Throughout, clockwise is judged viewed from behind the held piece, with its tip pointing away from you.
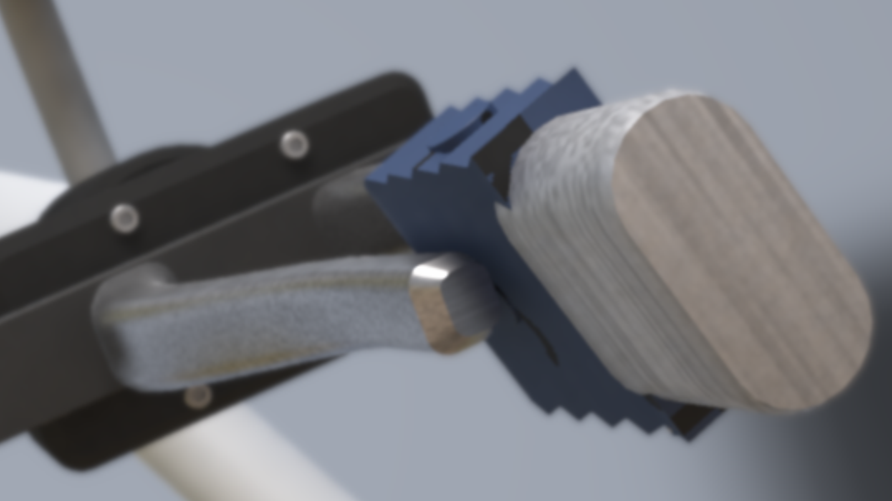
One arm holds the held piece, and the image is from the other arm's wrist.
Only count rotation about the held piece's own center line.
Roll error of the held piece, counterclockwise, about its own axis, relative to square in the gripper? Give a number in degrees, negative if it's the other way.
-17

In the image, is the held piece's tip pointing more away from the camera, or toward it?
toward
